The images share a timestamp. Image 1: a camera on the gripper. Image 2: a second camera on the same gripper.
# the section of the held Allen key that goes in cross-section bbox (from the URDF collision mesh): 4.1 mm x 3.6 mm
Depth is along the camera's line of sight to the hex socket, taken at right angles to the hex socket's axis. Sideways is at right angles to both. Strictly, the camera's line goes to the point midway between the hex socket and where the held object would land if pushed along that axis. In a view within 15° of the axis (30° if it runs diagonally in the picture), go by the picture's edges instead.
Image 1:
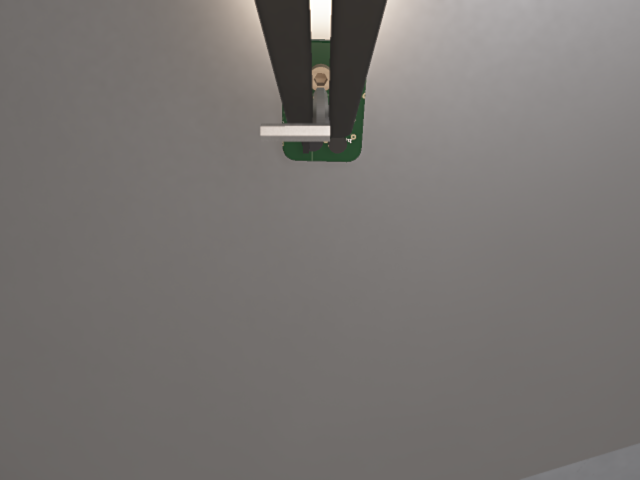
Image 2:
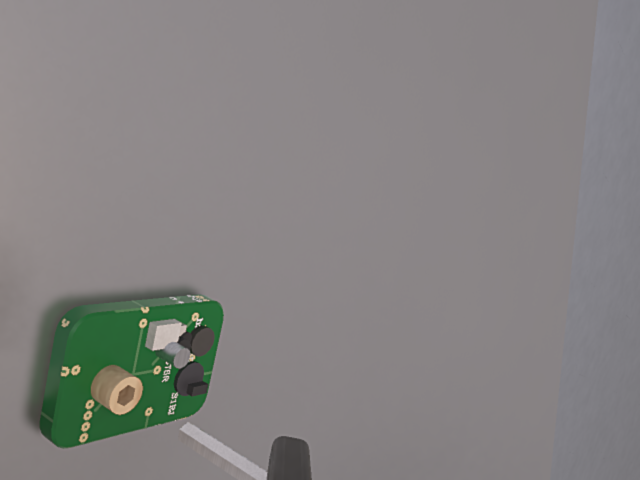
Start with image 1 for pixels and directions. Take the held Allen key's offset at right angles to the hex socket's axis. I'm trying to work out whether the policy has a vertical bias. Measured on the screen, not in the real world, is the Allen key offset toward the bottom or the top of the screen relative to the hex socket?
Bottom
